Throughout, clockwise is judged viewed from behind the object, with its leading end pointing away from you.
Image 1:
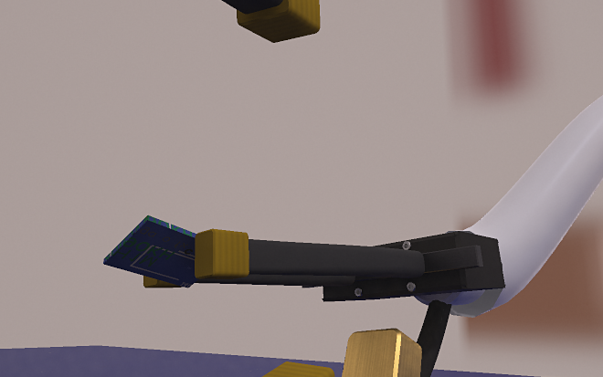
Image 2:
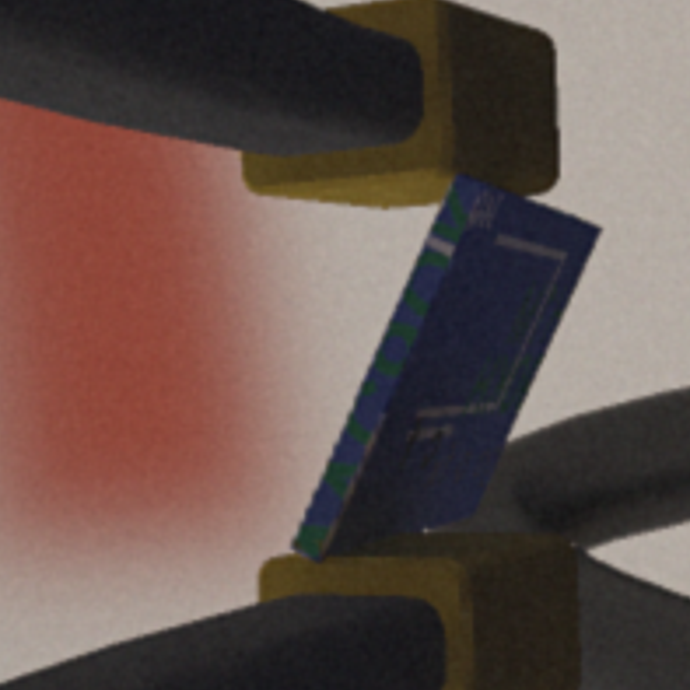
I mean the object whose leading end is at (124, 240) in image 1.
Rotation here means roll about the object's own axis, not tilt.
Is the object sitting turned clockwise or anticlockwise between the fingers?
Clockwise
